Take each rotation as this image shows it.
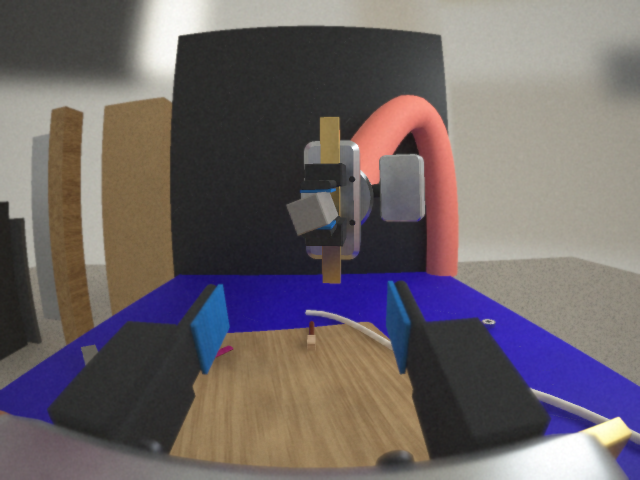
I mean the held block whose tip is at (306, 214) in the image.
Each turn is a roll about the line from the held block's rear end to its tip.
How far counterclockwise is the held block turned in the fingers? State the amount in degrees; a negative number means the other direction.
20
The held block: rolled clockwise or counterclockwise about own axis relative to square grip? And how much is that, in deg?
20° counterclockwise
